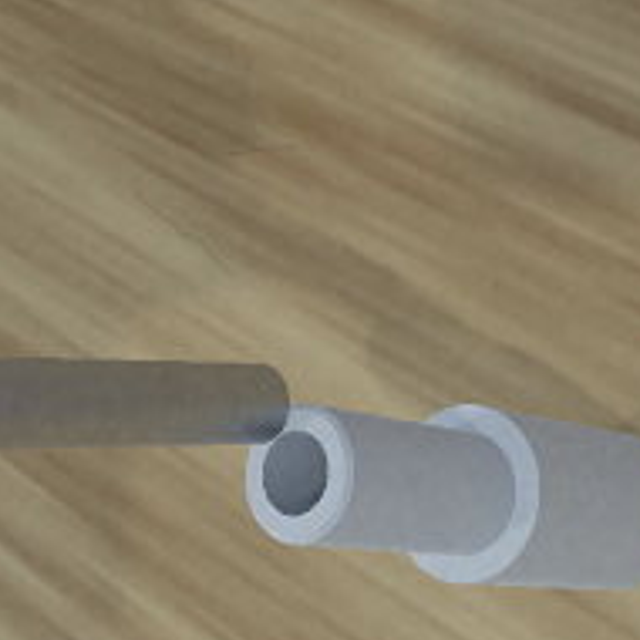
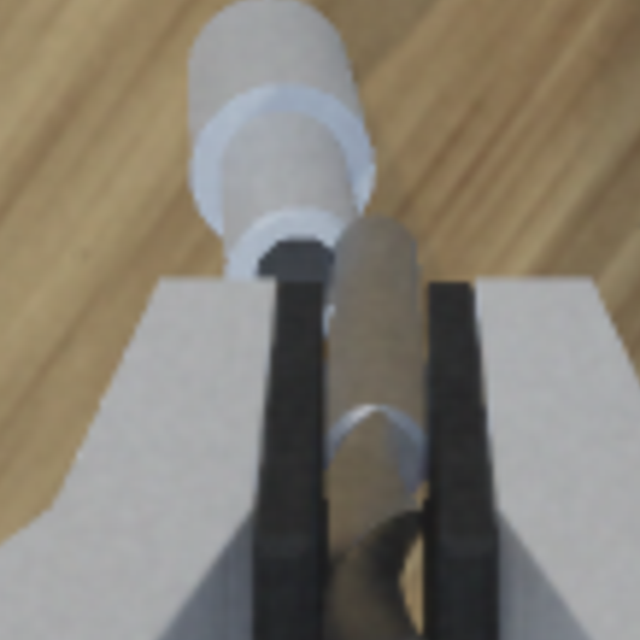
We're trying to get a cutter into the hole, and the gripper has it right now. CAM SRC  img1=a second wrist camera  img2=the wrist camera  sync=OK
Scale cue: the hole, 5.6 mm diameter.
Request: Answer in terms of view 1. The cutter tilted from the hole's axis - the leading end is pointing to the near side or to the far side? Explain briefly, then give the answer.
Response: If it were straight, the cutter would be seen about 41° from end-on
It's seen about 44° from end-on
Its back end leans 44 - 41 = 3° to the far side, so its leading end points to the near side
So: near side
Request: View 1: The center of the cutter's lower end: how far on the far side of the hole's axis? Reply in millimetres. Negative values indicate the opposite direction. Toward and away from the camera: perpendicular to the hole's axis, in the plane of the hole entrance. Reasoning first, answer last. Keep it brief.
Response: View 1: leading end at (265, 403), hole at (294, 473)
View 2: leading end at (375, 252), hole at (298, 278)
Let g be the gap along the axis, d the offset away from view 1's camera, and s the offset downward in view 1
s ≈ -4.2 mm
In view 1 it looks 2.5 mm out along the axis: 0.64 g + 0.77 d + 0.02 s = 2.5
In view 2 it looks -0.8 mm out along the axis: 0.39 g - 0.84 d - 0.37 s = -0.8
Solving: g = 0.4 mm, d = 3.0 mm
So: 3.0
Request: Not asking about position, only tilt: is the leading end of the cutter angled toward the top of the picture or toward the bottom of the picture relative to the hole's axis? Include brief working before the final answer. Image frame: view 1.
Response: Leading end at (265, 403)
20 mm back along its center line: (28, 403)
If it were straight, that would be at (44, 366)
The difference has a component of 38.6 px toward the bottom of the picture
At about 17.57 px/mm, that's 38.6 / 17.57 = 2.2 mm
Its back end leans asin(2.2 / 20) = 6° that way, so its leading end points toward the top of the picture
So: up
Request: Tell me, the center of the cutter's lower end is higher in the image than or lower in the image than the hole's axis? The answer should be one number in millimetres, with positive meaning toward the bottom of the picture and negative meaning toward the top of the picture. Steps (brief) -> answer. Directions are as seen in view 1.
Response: Leading end at (265, 403), hole at (294, 473)
Gap along the axis ≈ 0.4 mm
Pushed straight in, it lands at (269, 404)
Its miss has a component of 64.4 px toward the top of the picture
Scale that way ≈ 15.42 px/mm
Offset = 64.4 / 15.42 = 4.2 mm
So: -4.2
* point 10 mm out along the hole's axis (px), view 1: (191, 460)
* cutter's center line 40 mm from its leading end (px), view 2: (375, 517)
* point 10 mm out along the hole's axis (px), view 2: (308, 344)
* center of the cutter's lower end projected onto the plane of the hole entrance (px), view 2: (375, 250)
